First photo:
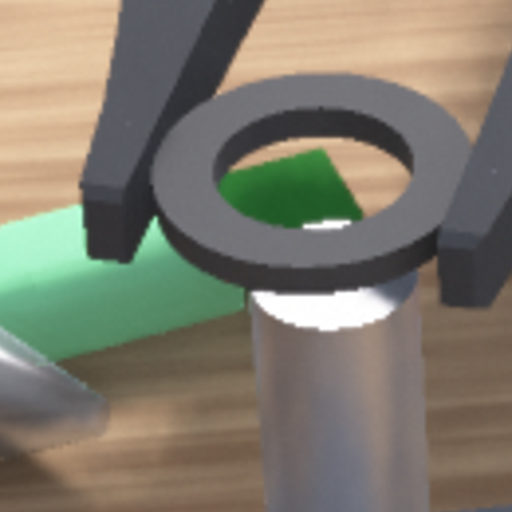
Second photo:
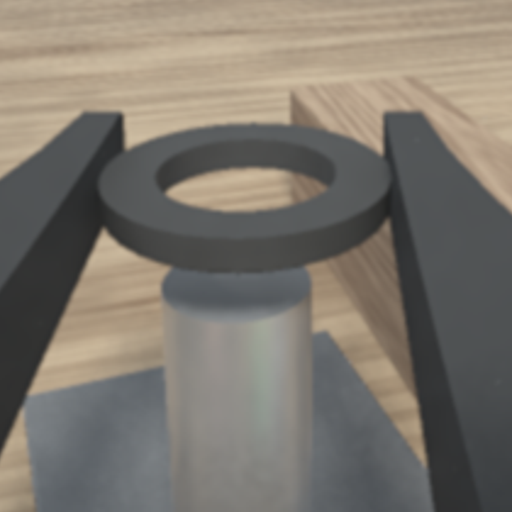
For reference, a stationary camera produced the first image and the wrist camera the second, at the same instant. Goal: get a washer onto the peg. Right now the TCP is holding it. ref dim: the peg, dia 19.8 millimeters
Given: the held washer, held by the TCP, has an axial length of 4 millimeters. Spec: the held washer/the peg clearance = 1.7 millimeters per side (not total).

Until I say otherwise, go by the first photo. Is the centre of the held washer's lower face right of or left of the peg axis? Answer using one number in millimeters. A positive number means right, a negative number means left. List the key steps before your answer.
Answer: Leading end at (315, 197), peg at (333, 274)
Gap along the axis ≈ 11.2 mm
Pushed straight on, it lands at (320, 273)
Its miss has a component of 13.5 px left
Scale that way ≈ 8.61 px/mm
Offset = 13.5 / 8.61 = 1.6 mm
Answer: -1.6

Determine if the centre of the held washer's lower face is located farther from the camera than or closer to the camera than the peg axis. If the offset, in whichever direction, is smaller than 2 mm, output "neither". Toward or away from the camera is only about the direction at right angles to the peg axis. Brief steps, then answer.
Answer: The first photo: leading end at (315, 197), peg at (333, 274)
The second photo: leading end at (247, 203), peg at (236, 282)
Let g be the gap along the axis, d the offset away from the first photo's camera, and s the offset to the right in the first photo
s ≈ -1.6 mm
In the first photo it looks 9.0 mm out along the axis: 0.78 g + 0.62 d = 9.0
In the second photo it looks 9.8 mm out along the axis: 0.87 g - 0.48 d - 0.1 s = 9.8
Solving: g = 11.3 mm, d = 0.3 mm
Answer: neither
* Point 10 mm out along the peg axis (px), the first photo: (329, 207)
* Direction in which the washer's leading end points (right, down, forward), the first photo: [-0.02, 0.80, 0.60]
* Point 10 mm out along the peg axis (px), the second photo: (234, 212)
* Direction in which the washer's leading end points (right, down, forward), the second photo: [0.00, 0.96, 0.26]
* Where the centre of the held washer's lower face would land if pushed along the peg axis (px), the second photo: (248, 281)

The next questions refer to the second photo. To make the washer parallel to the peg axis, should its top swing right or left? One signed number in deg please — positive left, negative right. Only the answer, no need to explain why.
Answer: 0
